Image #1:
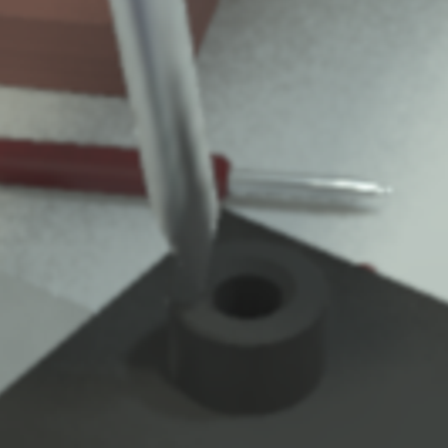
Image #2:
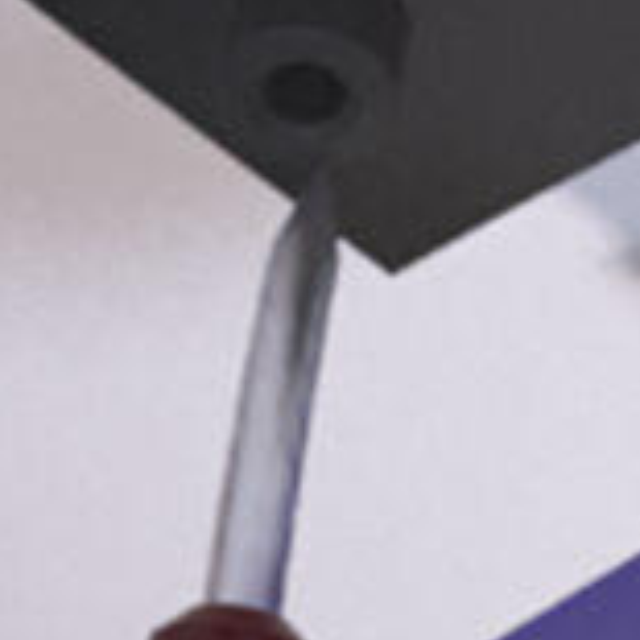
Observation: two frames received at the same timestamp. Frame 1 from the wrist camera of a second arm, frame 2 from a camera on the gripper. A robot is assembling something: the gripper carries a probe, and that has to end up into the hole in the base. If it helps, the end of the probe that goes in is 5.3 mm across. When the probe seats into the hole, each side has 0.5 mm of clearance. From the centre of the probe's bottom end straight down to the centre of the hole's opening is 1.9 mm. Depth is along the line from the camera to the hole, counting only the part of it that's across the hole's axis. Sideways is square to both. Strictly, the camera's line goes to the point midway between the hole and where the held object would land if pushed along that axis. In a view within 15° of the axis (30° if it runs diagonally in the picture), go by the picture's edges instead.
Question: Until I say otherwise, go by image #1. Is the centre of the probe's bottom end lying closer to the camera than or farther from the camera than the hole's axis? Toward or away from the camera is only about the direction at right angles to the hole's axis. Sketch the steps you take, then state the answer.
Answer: Image #1: tip at (199, 289), hole at (247, 287)
Image #2: tip at (323, 168), hole at (301, 104)
Let g be the gap along the axis, d the offset away from image #1's camera, and s the offset to the right in image #1
s ≈ -4.1 mm
In image #1 it looks -0.2 mm out along the axis: 0.77 g + 0.64 d + 0.01 s = -0.2
In image #2 it looks 2.6 mm across the axis (right is positive): -1.0 d = 2.6
Solving: g = 2.0 mm, d = -2.6 mm
Answer: Closer
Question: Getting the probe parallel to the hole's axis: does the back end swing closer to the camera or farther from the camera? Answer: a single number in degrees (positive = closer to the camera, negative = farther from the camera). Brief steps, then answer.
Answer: If it were straight, the probe would be seen about 50° from end-on
It's seen about 53° from end-on
Its back end leans 53 - 50 = 3° farther from the camera, so its tip points closer to the camera
Answer: 3
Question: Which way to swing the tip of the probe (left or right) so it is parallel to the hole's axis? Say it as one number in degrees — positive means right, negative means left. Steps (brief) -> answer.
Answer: Tip at (199, 289)
20 mm back along its center line: (162, 84)
If it were straight, that would be at (193, 87)
The difference has a component of 31.7 px left
At about 13.14 px/mm, that's 31.7 / 13.14 = 2.4 mm
Its back end leans asin(2.4 / 20) = 7° that way, so its tip points right
Answer: -7
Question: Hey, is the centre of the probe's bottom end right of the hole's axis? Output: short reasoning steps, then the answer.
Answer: Tip at (199, 289), hole at (247, 287)
Gap along the axis ≈ 1.9 mm
Pushed straight in, it lands at (200, 307)
Its miss has a component of 47.7 px left
Scale that way ≈ 11.5 px/mm
Offset = 47.7 / 11.5 = 4.1 mm
Answer: No
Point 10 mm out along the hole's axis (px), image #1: (247, 194)
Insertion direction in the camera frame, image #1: [0.02, 0.75, 0.66]
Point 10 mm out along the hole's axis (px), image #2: (281, 205)
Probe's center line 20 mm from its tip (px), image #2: (274, 405)
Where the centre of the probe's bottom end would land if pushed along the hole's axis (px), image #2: (327, 149)
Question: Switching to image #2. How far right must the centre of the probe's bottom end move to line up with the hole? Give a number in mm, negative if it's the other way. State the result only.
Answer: -2.5
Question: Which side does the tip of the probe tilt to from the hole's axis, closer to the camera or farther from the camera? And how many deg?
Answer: 7 deg closer
